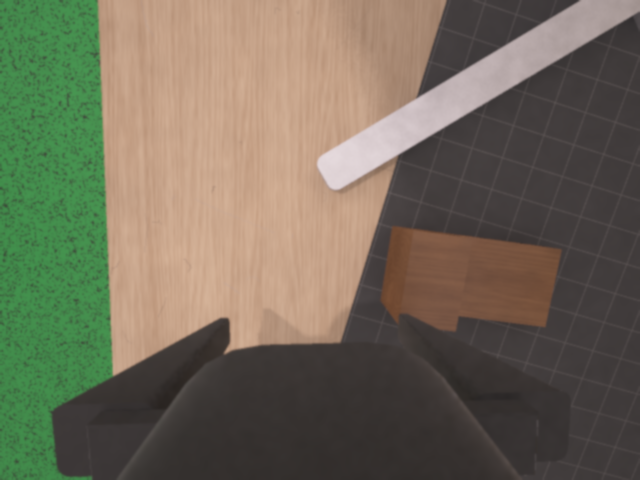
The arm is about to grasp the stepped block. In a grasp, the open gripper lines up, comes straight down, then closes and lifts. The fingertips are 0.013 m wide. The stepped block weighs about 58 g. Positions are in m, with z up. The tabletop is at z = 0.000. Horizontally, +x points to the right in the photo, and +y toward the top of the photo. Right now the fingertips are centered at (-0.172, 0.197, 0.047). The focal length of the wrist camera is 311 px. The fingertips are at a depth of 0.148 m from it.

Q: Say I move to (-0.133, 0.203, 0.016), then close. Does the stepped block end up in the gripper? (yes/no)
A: yes

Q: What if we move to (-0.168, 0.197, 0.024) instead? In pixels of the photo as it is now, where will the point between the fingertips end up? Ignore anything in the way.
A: (322, 312)

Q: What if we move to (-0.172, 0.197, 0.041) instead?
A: (314, 323)

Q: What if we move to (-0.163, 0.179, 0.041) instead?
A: (333, 357)

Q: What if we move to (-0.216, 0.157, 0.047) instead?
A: (225, 407)

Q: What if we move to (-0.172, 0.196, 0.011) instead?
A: (315, 306)

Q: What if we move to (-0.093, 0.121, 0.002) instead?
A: (436, 414)

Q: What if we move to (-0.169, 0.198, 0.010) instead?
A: (320, 302)
